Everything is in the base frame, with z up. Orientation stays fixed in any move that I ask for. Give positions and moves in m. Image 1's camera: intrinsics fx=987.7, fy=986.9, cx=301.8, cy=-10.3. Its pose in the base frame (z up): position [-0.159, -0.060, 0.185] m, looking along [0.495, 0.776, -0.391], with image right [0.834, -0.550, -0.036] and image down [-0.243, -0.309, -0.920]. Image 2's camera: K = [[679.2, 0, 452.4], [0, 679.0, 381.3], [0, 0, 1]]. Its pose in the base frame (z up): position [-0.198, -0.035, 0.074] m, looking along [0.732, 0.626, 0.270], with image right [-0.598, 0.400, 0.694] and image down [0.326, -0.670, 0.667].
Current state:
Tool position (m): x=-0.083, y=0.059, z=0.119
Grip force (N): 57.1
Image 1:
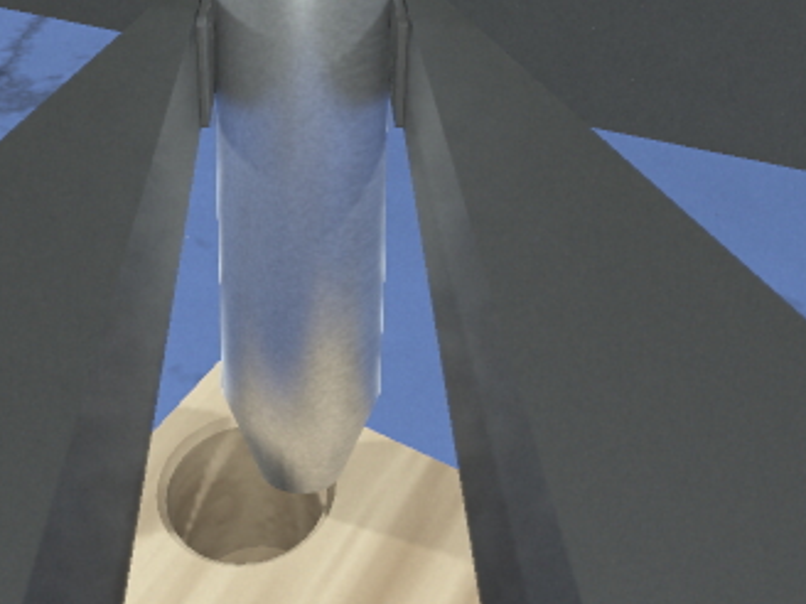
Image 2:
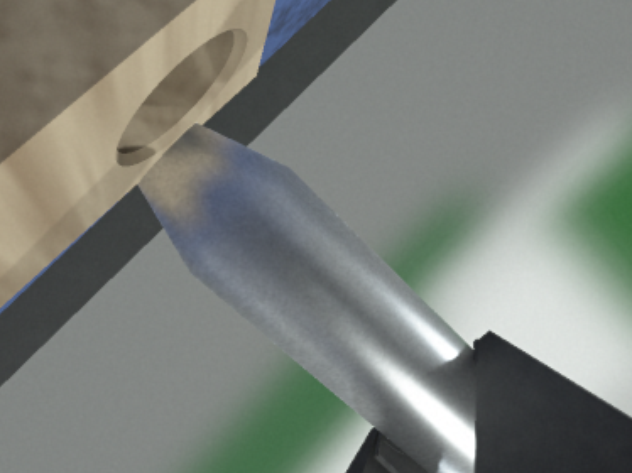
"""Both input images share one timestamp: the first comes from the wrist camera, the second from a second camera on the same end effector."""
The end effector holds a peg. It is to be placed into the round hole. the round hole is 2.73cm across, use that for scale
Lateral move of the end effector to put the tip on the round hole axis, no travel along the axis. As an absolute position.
x=-0.092, y=0.063, z=0.119
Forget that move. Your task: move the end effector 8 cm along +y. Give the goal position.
x=-0.083, y=0.139, z=0.119
